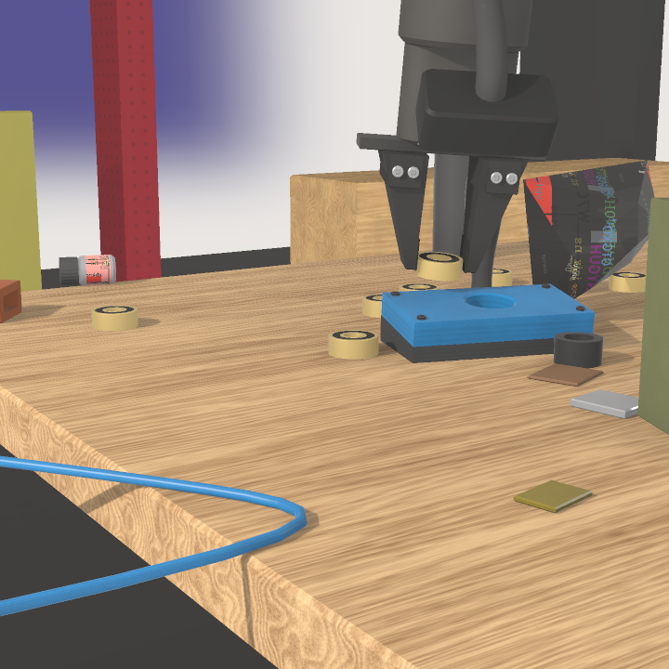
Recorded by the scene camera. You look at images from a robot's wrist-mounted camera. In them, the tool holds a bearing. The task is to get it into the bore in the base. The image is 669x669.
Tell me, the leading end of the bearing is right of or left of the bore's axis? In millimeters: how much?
28.8 mm left
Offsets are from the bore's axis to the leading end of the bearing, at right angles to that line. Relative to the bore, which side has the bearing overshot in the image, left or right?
Left
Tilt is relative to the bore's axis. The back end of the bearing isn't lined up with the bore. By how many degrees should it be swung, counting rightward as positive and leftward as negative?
-2°
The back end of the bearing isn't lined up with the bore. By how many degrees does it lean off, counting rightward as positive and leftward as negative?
+2°
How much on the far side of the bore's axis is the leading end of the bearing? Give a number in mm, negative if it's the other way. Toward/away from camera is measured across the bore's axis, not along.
16.4
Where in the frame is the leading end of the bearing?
[437, 274]
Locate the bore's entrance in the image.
[489, 300]
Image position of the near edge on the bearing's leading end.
[436, 280]
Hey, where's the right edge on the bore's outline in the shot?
[514, 302]
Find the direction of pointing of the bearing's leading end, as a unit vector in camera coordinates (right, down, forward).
[-0.08, 0.95, 0.30]
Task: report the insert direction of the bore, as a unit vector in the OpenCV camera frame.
[-0.03, 0.95, 0.32]
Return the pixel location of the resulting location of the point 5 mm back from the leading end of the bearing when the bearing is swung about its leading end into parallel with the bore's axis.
[437, 265]
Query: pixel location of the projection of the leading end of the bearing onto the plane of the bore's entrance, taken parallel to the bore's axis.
[436, 288]
